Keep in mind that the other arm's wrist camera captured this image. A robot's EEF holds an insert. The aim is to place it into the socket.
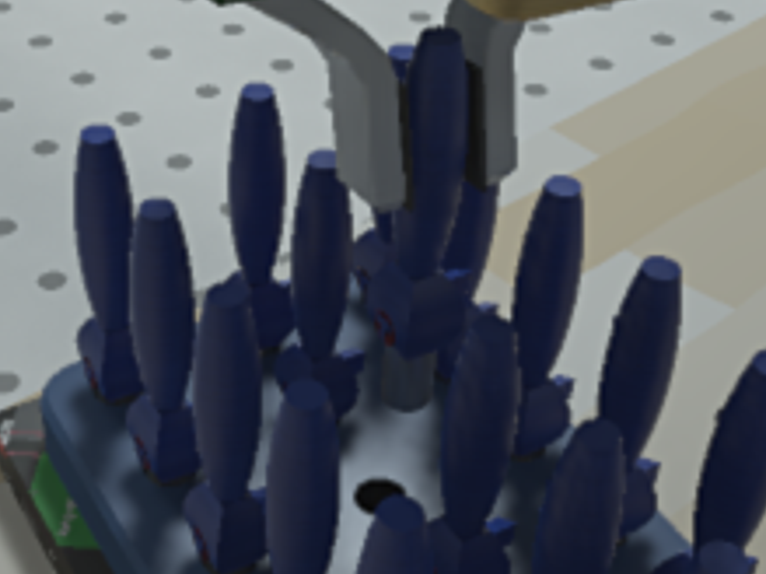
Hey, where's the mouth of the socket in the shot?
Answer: [380, 497]
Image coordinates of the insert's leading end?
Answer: [405, 396]
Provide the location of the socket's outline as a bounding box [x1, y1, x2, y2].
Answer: [354, 478, 407, 517]
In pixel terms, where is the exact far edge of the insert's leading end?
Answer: [407, 379]
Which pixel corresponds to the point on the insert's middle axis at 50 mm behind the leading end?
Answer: [432, 112]
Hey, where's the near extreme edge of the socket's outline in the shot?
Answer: [379, 517]
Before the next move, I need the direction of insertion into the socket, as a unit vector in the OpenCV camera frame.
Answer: [-0.01, 0.76, 0.65]
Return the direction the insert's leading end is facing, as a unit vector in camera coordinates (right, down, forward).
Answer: [-0.01, 0.76, 0.65]
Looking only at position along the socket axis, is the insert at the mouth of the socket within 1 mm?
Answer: No
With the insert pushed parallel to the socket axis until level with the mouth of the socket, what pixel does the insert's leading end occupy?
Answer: [398, 479]
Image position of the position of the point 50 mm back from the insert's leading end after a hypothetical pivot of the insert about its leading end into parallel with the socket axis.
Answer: [432, 112]
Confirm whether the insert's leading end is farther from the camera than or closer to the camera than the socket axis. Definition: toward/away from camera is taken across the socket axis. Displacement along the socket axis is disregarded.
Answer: Farther
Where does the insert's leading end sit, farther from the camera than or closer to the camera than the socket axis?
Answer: Farther
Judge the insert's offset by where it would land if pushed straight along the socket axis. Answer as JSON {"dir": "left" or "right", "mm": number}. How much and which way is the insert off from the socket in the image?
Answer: {"dir": "right", "mm": 2}
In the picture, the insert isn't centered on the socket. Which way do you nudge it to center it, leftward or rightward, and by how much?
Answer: Leftward, 2 mm
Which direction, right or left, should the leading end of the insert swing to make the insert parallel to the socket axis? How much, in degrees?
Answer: 0°
